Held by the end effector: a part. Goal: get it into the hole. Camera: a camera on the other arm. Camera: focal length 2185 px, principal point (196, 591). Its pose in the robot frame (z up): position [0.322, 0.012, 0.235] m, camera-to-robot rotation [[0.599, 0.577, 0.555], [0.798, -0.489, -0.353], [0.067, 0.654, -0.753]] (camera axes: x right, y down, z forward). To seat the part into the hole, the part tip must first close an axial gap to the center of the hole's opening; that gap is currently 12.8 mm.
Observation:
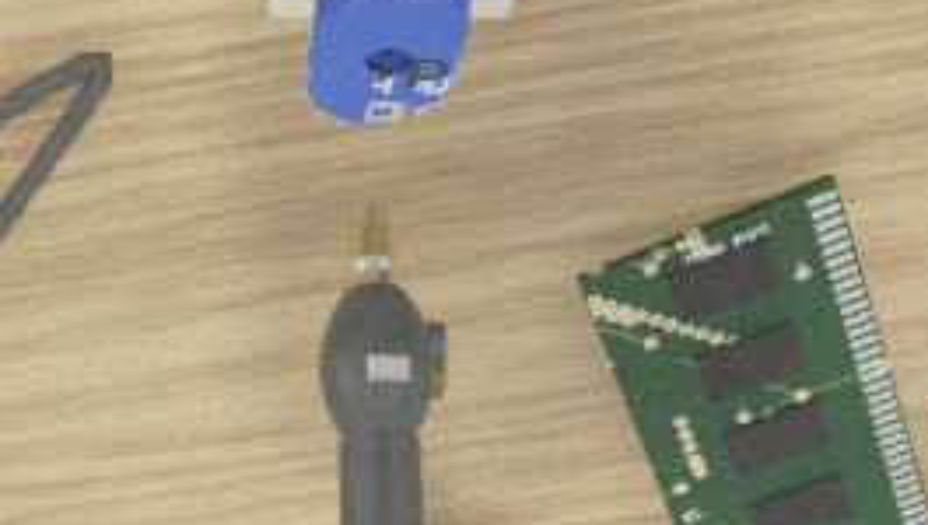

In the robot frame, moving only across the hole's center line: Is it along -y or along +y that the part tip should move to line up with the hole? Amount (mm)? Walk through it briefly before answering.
Move right ≈ 1.7 mm, along [0.53, 0.84, 0.12]
Move to the far side ≈ -1.1 mm, along [0.75, -0.40, -0.53]
y: 1.7 × 0.84 + -1.1 × -0.4 = 1.9 mm
Answer: +y, 1.9 mm
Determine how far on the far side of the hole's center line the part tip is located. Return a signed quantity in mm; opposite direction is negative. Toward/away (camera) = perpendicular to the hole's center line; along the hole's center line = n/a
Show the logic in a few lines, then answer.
Tip at (371, 209), hole at (389, 62)
Gap along the axis ≈ 12.8 mm
Pushed straight in, it lands at (368, 70)
Its miss has a component of 7.0 px to the far side
Scale that way ≈ 6.17 px/mm
Offset = 7.0 / 6.17 = 1.1 mm
Answer: 1.1
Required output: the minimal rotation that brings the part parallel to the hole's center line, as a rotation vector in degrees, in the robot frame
[0, -1, 0]
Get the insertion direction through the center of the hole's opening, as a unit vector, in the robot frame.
[-0.39, 0.37, -0.84]
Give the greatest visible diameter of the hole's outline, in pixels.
49 px
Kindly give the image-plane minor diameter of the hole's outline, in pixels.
25 px
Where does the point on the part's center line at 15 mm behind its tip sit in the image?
(377, 381)
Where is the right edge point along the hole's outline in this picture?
(413, 61)
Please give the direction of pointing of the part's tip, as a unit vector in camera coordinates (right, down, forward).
[-0.01, -0.96, 0.27]
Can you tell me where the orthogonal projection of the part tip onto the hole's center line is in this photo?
(392, 202)
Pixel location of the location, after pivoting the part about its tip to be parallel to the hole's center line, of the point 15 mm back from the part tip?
(375, 380)
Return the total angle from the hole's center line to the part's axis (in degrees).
1°
